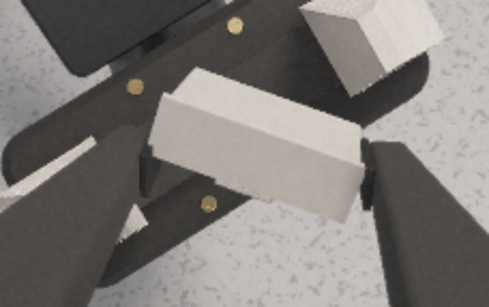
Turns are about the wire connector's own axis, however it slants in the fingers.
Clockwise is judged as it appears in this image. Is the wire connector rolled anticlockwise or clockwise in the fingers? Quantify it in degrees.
clockwise, 16 deg
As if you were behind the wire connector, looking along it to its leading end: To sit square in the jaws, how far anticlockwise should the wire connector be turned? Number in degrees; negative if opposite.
16
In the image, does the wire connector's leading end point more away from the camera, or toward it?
away
